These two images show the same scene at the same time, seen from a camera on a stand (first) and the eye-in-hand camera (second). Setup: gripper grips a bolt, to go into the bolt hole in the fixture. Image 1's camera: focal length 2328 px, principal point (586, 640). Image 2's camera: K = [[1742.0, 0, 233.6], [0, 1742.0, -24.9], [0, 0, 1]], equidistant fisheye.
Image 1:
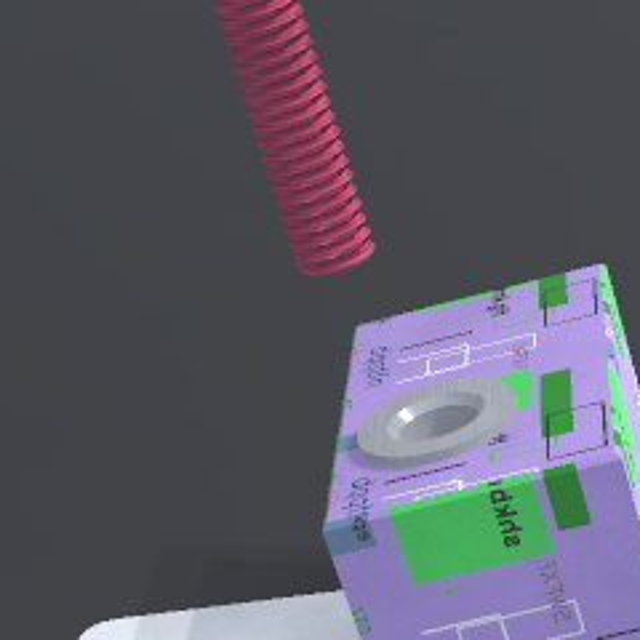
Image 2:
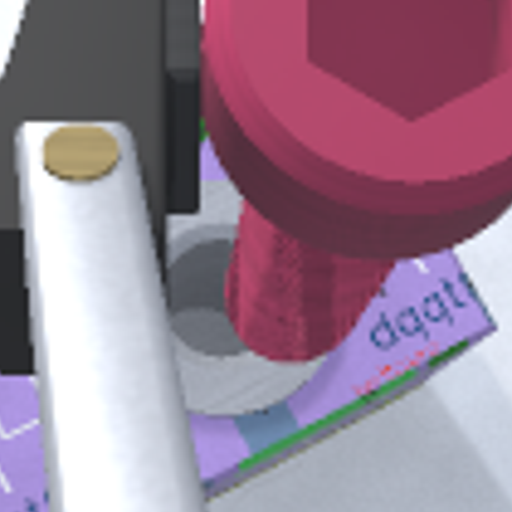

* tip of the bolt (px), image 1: (337, 260)
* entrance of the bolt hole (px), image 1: (435, 416)
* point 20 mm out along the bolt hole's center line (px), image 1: (407, 327)
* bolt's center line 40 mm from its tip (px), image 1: (275, 61)
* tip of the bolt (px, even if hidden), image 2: (291, 299)
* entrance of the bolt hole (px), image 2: (222, 295)
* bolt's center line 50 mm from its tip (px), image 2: (329, 206)
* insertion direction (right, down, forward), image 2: [-0.07, 0.35, 0.94]
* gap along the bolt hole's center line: 37.7 mm
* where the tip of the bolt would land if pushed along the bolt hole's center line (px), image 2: (263, 345)
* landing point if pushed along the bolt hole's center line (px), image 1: (393, 430)
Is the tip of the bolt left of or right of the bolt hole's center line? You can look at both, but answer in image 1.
left
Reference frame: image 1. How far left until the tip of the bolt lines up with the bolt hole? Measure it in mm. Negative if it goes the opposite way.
-9.0
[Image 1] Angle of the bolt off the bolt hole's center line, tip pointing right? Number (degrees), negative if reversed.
-1.1
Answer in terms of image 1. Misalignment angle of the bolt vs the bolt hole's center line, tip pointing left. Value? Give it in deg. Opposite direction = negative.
1.1
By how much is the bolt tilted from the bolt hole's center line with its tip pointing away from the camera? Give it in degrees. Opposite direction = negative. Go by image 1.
-1.5
